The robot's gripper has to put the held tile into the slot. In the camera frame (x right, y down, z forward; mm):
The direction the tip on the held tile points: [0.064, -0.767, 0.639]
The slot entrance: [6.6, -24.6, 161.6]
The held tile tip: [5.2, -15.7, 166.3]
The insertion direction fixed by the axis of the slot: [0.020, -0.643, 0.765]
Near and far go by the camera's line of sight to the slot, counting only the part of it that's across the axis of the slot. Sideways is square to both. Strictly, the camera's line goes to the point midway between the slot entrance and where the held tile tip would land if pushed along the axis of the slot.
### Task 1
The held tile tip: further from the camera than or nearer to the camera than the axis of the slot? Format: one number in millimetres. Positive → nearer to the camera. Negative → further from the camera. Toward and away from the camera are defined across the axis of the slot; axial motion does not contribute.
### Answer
-9.8
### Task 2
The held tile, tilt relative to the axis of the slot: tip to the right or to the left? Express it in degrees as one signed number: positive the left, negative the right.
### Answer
-3
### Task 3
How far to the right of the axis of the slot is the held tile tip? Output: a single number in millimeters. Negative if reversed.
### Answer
-1.7
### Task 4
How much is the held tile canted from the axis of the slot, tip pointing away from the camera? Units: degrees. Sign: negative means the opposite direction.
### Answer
-10
